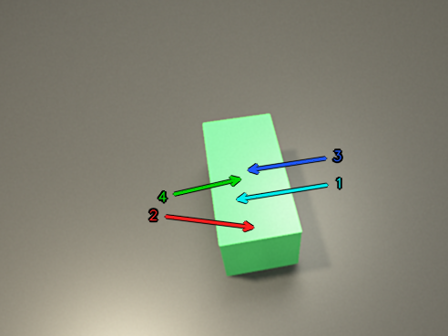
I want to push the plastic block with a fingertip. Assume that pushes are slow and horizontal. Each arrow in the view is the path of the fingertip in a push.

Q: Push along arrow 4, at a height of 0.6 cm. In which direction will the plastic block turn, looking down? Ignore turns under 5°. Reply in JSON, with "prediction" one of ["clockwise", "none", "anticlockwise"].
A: {"prediction": "clockwise"}
